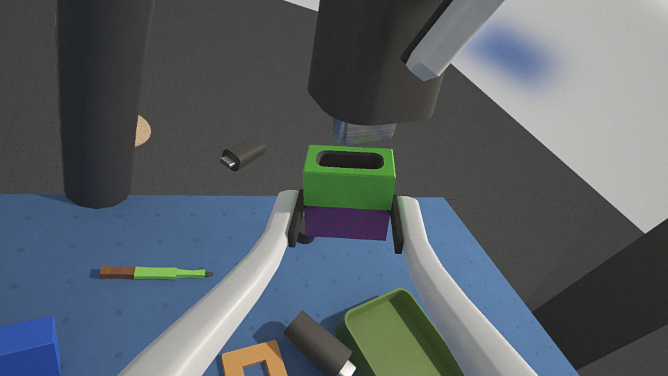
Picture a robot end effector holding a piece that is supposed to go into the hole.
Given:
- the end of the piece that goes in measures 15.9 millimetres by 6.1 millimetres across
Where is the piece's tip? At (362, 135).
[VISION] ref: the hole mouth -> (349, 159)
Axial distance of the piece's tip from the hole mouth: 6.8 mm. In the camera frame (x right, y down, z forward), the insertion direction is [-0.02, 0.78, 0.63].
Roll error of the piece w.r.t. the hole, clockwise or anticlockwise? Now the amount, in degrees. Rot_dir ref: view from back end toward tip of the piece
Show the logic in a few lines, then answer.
Across its tip, its midline runs from (334, 139) to (387, 132)
Matched to the hole, that would run from (331, 131) to (392, 140)
So it's rolled about 28° anticlockwise
Answer: anticlockwise, 28°
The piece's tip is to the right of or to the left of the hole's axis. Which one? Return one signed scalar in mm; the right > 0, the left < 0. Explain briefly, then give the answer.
Tip at (362, 135), hole at (349, 159)
Gap along the axis ≈ 6.8 mm
Pushed straight in, it lands at (360, 158)
Its miss has a component of 10.4 px to the right
Scale that way ≈ 3.88 px/mm
Offset = 10.4 / 3.88 = 2.7 mm
Answer: +2.7
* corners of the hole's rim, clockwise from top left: (319, 151), (380, 154), (381, 168), (317, 164)
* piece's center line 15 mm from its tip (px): (374, 76)
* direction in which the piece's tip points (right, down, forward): [-0.13, 0.78, 0.61]
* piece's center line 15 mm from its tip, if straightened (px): (366, 76)
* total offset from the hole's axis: 2.8 mm
